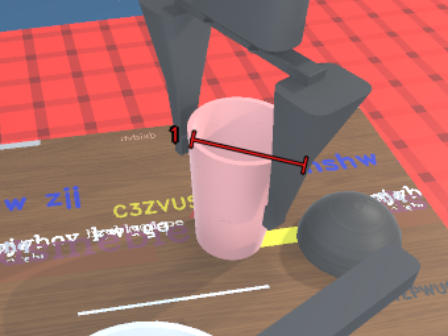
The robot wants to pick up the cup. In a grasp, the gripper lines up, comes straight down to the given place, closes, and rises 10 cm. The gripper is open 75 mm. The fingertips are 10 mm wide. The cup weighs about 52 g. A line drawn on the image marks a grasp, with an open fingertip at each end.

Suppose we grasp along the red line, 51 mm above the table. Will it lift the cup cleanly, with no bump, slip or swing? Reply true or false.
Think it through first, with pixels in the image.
Open fingertips: (192, 139) and (304, 165)
Way in: clear.
The fingers overlap it by 40 mm from their tips.
They meet a corner or a slope.
That's too steep for friction to hold.
Answer: false
